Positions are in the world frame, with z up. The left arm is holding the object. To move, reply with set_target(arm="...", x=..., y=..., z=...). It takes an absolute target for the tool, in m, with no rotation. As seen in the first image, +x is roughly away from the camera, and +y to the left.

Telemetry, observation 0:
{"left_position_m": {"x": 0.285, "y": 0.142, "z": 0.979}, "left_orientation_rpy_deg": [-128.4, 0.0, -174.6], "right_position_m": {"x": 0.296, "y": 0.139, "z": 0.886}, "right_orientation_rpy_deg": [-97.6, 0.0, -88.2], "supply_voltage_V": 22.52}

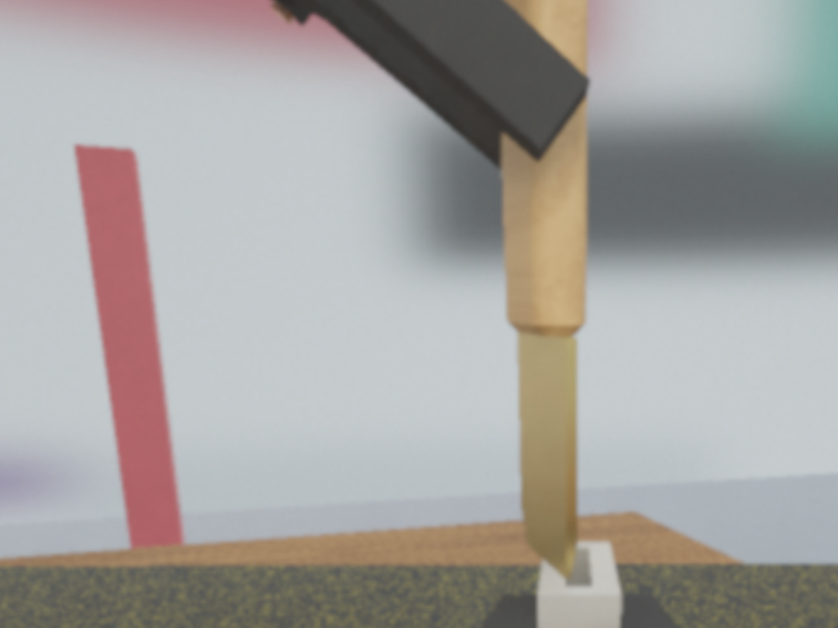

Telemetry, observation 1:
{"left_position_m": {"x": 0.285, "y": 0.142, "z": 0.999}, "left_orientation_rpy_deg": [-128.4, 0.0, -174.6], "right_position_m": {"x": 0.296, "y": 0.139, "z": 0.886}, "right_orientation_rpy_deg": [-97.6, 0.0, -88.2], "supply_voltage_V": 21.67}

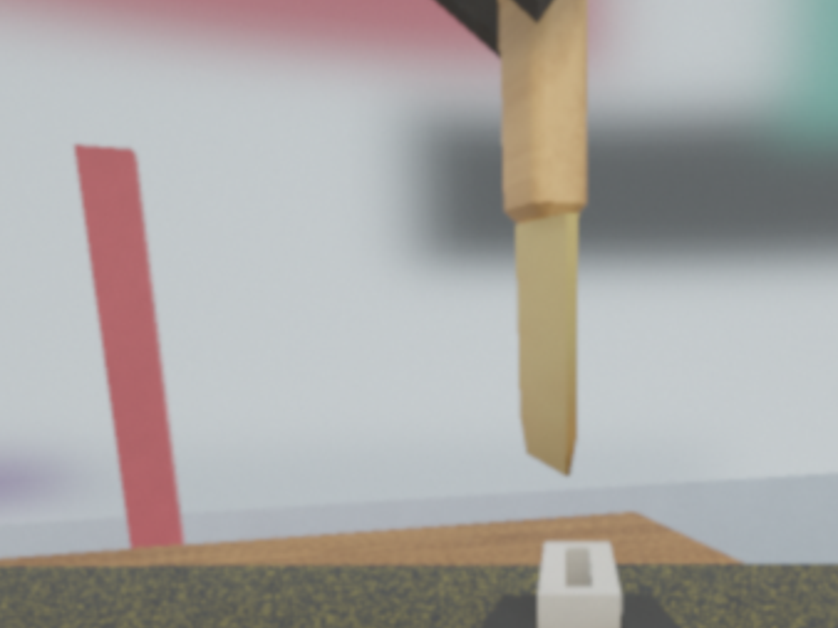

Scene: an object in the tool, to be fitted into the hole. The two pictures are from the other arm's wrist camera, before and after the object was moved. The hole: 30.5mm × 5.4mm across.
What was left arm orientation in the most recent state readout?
[-128.4, 0.0, -174.6]
